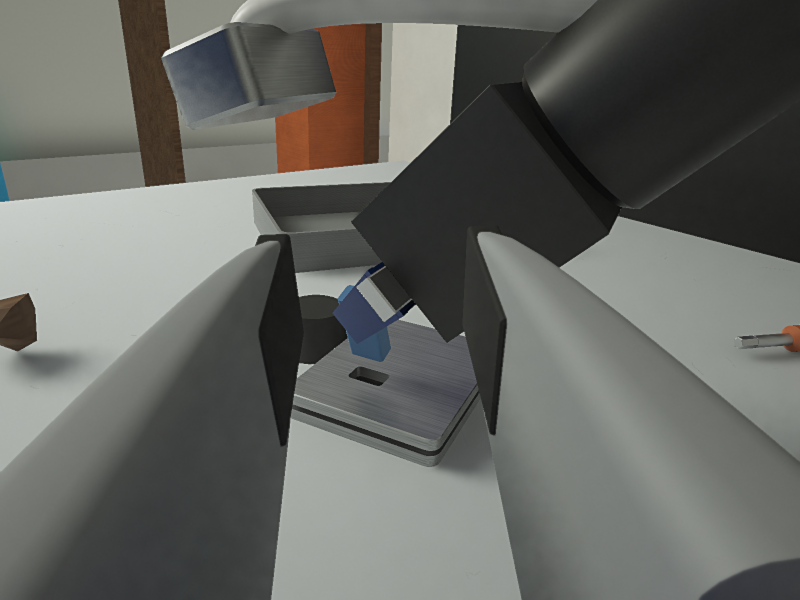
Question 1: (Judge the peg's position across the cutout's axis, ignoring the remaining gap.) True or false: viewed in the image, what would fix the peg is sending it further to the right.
False
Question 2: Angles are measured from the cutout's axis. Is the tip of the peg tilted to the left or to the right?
The tip is tilted to the right.
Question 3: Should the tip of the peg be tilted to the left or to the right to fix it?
The tip should be tilted to the left.
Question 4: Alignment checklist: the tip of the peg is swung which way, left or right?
right
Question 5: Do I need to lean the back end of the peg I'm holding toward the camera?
No.
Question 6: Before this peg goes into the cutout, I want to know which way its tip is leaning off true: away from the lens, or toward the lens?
Away from the lens
